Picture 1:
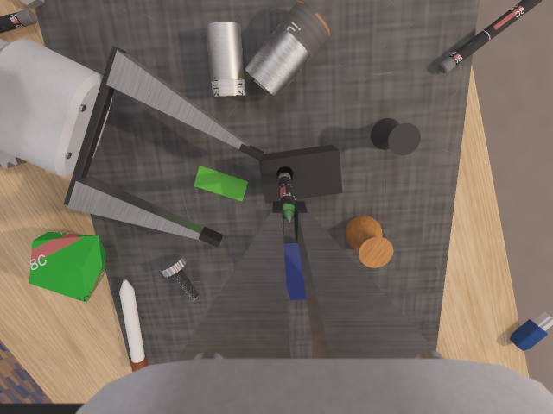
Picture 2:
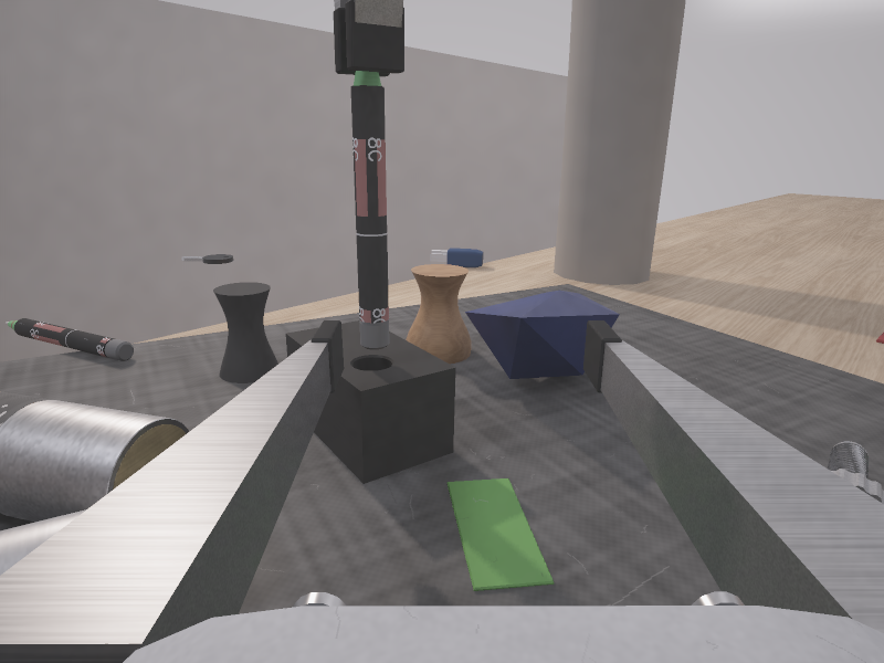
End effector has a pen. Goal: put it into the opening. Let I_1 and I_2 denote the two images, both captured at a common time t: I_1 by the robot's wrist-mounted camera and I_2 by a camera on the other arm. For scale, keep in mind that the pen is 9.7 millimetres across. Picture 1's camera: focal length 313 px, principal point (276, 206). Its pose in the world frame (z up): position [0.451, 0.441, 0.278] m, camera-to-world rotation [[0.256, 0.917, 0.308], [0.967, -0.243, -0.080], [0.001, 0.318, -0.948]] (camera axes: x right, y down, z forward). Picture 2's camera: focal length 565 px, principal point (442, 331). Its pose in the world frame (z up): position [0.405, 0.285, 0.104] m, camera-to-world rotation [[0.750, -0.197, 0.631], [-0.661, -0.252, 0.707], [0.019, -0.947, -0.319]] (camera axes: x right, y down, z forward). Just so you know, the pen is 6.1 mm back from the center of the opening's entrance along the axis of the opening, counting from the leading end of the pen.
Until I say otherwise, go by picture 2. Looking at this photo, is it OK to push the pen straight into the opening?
Yes. It's lined up and straight, so push it straight in.
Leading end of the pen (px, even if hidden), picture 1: (284, 178)
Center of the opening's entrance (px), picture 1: (284, 175)
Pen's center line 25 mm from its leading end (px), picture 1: (285, 185)
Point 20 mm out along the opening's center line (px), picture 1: (285, 181)
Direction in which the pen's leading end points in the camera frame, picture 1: [0.00, -0.31, 0.95]
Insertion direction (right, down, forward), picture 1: [0.00, -0.32, 0.95]
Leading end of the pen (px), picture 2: (375, 345)
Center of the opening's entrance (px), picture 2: (372, 362)
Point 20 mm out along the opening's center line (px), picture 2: (371, 306)
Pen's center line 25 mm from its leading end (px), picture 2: (372, 273)
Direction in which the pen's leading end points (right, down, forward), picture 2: [-0.01, 0.95, 0.32]
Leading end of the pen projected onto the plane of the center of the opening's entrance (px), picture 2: (375, 362)
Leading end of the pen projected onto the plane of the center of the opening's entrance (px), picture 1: (284, 176)
